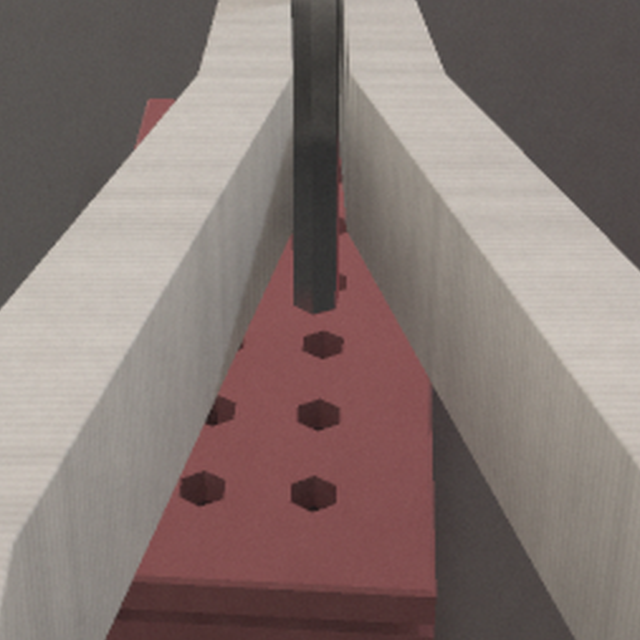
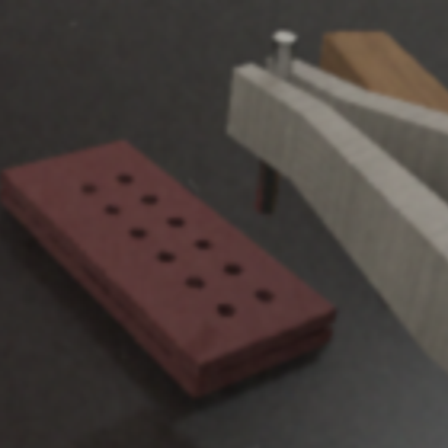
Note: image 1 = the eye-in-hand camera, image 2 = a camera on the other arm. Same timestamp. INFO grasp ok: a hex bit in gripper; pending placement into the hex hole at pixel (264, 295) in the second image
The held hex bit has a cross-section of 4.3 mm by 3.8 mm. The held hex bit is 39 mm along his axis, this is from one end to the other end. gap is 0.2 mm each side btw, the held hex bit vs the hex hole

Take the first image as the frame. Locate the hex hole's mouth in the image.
(313, 493)
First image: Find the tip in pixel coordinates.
(316, 302)
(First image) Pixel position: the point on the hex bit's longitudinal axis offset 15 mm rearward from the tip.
(315, 157)
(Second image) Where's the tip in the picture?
(264, 210)
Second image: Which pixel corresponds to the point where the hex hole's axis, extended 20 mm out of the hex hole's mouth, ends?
(277, 215)
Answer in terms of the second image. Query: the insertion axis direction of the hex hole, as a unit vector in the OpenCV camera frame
[0.00, 0.90, 0.44]
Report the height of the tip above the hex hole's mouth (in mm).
19
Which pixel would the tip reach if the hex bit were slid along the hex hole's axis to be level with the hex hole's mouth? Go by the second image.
(253, 286)
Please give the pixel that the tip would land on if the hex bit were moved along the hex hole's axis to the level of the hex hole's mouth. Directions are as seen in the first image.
(314, 465)
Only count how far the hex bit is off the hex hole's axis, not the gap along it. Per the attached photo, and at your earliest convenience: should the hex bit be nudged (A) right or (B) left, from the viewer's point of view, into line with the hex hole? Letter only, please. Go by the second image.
A
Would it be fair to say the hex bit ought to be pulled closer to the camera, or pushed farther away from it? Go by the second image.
pulled
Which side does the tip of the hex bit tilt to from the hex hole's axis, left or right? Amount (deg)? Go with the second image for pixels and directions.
1° right
